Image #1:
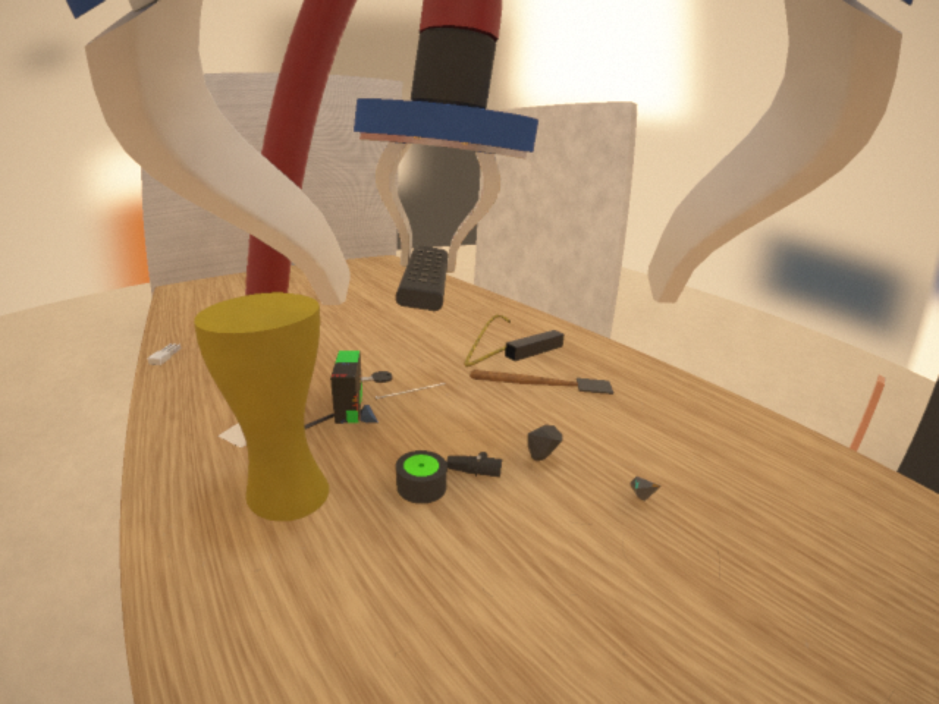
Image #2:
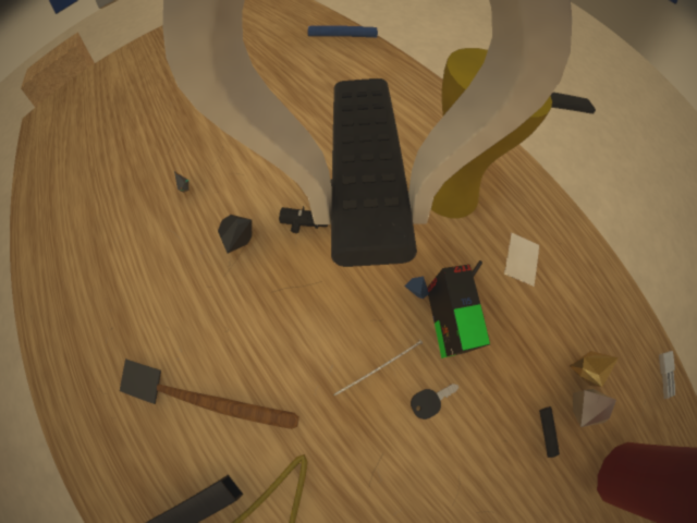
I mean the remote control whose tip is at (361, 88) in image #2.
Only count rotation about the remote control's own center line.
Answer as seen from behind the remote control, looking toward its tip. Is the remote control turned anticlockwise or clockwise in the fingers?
anticlockwise

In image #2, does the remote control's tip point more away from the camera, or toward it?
away
